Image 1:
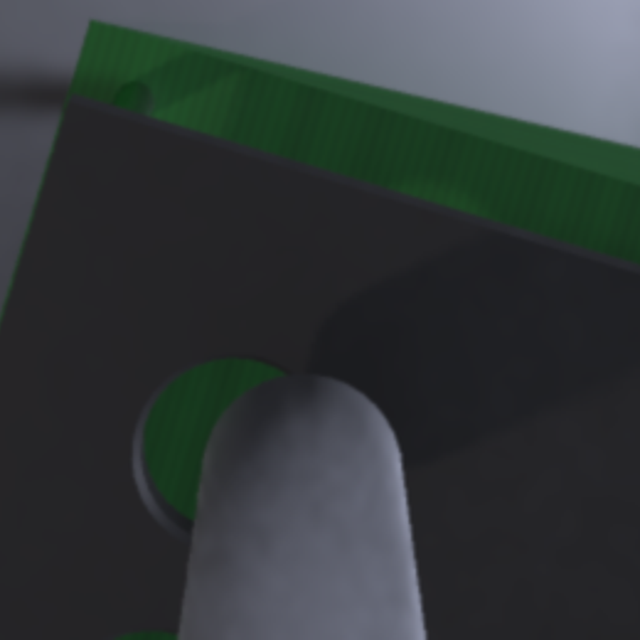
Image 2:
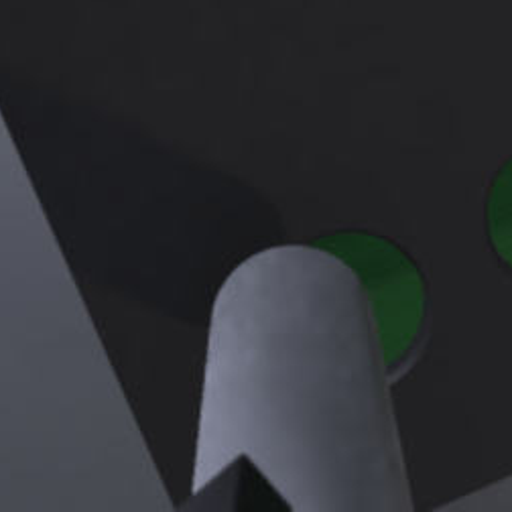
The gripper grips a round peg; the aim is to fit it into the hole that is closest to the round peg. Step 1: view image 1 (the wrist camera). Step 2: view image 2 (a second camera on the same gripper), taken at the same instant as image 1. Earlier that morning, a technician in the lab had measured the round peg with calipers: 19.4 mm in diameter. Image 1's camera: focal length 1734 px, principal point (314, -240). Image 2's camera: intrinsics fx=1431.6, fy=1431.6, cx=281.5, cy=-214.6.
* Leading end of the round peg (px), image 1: (302, 473)
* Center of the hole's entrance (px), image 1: (233, 454)
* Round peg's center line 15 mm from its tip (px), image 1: (301, 543)
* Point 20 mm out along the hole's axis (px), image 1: (225, 540)
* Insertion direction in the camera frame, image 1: [-0.01, 0.00, 1.00]
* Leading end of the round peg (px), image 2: (293, 327)
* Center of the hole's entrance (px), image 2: (349, 311)
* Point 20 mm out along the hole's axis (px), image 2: (359, 376)
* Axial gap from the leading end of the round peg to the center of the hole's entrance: 13.6 mm
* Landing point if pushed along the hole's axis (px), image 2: (291, 287)
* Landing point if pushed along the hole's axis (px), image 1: (302, 420)
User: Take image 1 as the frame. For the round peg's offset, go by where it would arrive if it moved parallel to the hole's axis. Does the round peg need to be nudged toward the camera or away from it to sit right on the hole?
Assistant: Away from it
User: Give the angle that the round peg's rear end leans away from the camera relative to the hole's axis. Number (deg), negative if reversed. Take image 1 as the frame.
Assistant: 0
